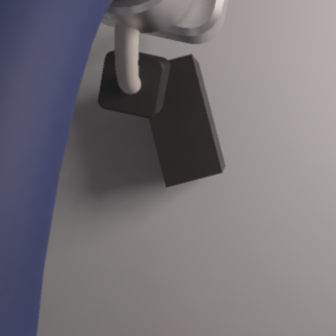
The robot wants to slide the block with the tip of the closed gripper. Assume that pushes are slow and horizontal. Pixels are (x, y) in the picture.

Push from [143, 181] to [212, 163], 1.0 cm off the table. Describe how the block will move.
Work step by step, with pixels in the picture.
In the picture, it goes mostly right.
The center of mass is at [183, 120].
The push's line passes below the center of mass.
Pushing right, below the center of mass, turns it counterclockwise.
Answer: It slides, and turns counterclockwise by about 40° (seen from above).
